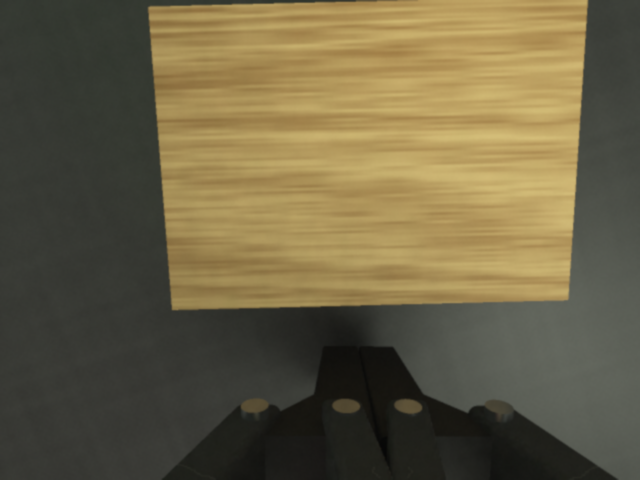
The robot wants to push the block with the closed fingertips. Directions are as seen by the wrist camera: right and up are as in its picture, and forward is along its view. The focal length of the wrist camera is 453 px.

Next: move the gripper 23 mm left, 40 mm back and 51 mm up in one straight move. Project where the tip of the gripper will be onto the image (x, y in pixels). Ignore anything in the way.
(231, 123)

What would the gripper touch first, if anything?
The block

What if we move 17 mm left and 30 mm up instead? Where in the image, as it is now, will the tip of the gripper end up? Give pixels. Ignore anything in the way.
(287, 253)

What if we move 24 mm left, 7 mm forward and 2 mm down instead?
(262, 377)
